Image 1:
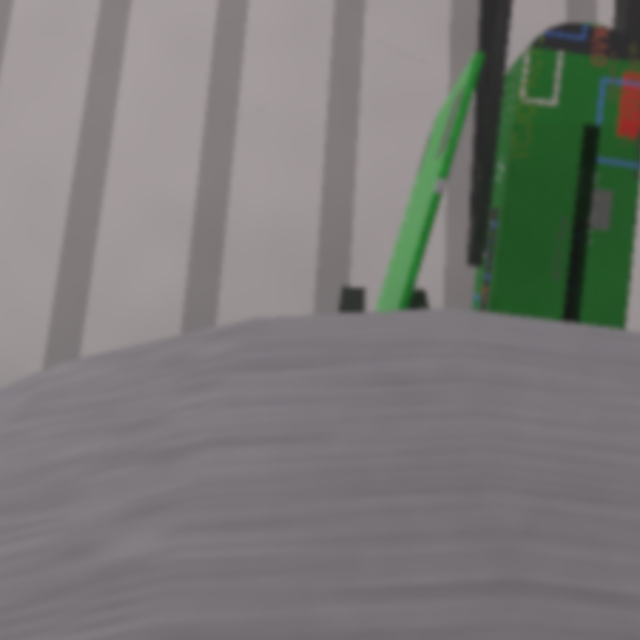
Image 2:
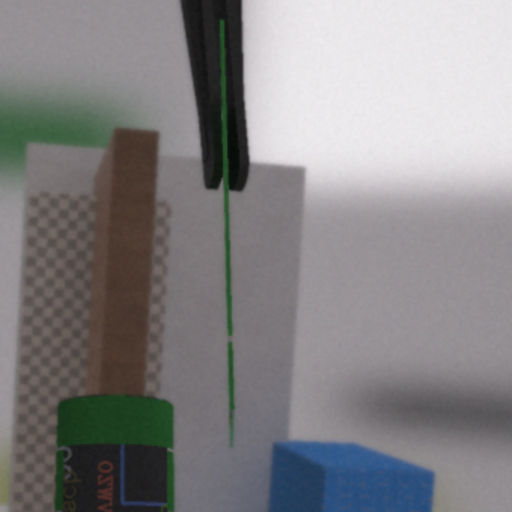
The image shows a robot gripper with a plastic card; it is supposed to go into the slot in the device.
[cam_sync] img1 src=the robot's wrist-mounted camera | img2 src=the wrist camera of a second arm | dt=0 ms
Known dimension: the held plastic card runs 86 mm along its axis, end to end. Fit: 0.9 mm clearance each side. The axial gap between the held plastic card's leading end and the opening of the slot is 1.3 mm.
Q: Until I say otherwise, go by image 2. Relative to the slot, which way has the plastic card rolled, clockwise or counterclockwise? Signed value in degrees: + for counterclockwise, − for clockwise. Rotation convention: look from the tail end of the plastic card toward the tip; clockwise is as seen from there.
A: -9

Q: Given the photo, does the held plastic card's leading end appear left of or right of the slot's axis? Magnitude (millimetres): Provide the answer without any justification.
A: 28.2 mm right

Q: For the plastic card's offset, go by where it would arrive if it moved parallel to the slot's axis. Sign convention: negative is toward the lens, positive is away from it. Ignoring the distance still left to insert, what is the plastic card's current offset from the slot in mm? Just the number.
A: 4.6

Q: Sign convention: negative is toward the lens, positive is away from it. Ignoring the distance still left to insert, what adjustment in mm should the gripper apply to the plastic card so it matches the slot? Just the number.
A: -4.6

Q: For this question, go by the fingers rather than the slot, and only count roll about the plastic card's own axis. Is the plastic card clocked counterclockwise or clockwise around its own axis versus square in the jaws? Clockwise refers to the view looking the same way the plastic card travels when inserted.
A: Clockwise
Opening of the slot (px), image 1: [571, 309]
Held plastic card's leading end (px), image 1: [382, 297]
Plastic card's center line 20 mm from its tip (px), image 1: [384, 303]
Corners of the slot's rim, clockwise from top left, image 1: [583, 122], [600, 125], [559, 508], [541, 506]
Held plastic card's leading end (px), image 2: [231, 432]
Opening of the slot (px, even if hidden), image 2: [104, 434]
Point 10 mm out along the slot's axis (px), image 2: [104, 389]
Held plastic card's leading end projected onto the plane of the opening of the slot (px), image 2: [232, 437]
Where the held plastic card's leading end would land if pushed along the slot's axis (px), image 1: [382, 296]

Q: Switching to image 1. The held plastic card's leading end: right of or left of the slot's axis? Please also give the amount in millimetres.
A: 28.5 mm left

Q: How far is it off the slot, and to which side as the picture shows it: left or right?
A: 28.5 mm to the left
